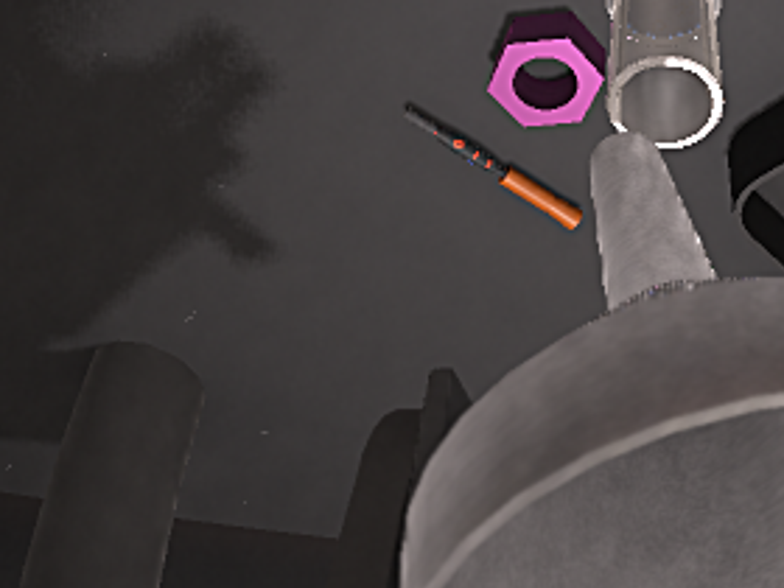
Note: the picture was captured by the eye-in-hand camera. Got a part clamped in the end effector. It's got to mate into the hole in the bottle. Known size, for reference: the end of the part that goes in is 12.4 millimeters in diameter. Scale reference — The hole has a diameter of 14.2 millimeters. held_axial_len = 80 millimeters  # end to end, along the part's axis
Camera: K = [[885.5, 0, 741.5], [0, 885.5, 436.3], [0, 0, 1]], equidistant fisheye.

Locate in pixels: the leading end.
[625, 165]
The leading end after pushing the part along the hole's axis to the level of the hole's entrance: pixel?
[627, 115]
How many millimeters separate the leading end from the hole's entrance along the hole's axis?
12 mm
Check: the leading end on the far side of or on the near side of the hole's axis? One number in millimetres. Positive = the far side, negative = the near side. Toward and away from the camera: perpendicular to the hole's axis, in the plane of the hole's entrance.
2
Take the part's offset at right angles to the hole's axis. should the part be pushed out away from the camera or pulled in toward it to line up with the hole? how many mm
pulled in toward the camera, 2 mm
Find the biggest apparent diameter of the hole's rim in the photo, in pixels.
98 px
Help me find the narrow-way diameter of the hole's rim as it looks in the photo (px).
77 px
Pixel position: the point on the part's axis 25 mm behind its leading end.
[651, 255]
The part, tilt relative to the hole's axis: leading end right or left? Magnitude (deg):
Left, 8 degrees
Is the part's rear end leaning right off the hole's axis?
Yes
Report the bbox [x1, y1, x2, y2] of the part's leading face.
[589, 131, 661, 197]
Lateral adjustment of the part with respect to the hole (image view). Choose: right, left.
Right
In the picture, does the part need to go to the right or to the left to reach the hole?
It needs to go to the right.
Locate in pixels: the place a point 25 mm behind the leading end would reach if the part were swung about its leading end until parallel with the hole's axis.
[621, 300]
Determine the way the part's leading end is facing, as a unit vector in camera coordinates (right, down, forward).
[-0.22, -0.66, 0.72]
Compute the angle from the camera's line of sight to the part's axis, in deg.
25 degrees
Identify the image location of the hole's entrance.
[664, 105]
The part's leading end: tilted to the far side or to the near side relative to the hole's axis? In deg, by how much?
Far side, 15 degrees
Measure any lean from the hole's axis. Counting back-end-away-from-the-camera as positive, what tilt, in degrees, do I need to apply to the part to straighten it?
15 degrees
